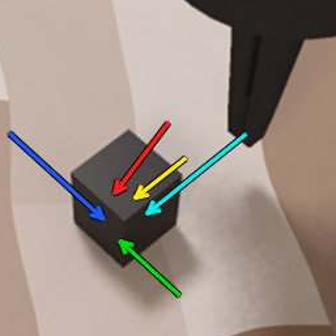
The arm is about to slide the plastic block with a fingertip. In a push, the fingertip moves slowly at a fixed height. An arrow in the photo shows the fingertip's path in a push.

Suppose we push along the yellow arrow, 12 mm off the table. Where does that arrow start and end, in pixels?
From (184, 158) to (135, 197)

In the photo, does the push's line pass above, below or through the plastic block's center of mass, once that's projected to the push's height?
Through it

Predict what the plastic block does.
It slides along with almost no turn.
